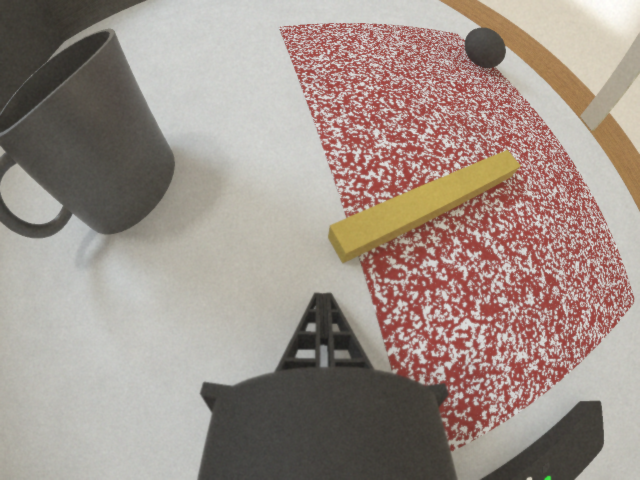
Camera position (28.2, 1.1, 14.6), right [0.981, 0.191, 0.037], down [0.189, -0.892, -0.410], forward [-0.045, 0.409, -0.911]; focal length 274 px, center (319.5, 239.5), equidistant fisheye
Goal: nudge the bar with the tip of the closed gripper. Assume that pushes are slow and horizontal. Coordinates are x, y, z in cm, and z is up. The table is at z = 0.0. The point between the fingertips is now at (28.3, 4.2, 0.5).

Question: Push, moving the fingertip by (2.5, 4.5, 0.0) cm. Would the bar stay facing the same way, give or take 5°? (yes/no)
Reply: no

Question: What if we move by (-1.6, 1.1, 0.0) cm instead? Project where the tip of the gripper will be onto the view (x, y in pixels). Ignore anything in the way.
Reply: (297, 270)

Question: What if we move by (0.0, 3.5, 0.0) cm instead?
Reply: (334, 237)

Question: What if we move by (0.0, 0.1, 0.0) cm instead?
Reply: (322, 295)
